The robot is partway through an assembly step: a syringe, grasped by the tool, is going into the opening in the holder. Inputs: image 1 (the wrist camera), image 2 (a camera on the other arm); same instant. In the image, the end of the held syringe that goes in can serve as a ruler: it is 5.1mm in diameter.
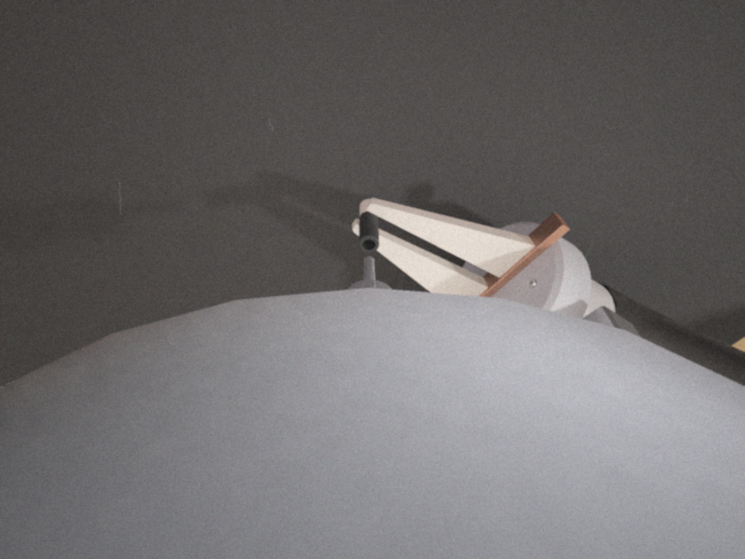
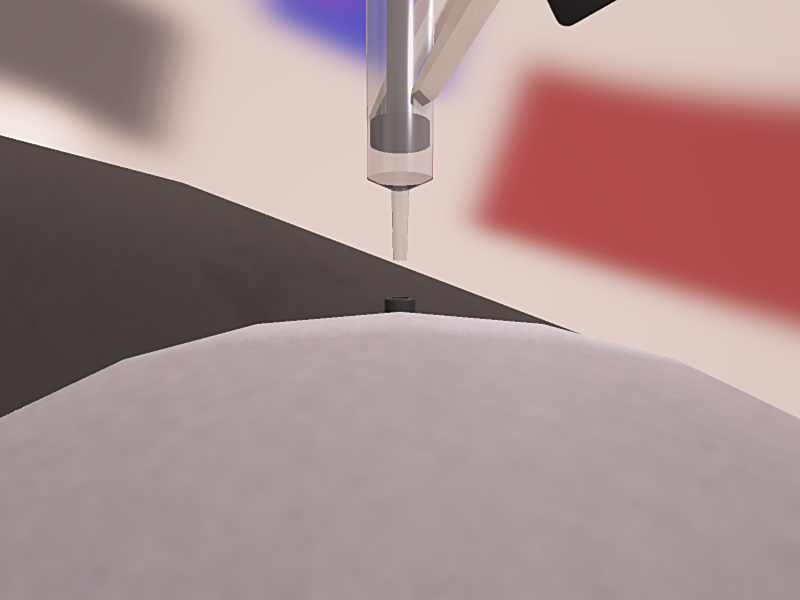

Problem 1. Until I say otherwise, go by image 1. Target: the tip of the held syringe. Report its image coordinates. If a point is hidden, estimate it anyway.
(368, 260)
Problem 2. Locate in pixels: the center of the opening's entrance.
(368, 244)
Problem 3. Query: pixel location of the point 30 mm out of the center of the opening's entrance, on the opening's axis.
(369, 291)
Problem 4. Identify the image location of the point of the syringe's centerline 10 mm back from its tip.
(369, 275)
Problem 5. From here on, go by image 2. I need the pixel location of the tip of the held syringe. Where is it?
(400, 260)
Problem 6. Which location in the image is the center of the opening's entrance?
(400, 297)
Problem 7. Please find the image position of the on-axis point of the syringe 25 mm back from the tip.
(400, 172)
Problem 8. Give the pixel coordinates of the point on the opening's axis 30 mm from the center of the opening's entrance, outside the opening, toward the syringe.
(400, 193)
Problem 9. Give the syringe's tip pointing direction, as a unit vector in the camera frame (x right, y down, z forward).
[0.00, 1.00, 0.09]
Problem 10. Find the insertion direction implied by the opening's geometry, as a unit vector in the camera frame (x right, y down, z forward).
[0.00, 1.00, 0.09]
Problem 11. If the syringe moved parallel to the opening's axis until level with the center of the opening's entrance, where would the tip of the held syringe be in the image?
(400, 297)
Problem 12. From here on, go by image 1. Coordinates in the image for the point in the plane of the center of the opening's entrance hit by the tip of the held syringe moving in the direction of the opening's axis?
(368, 244)
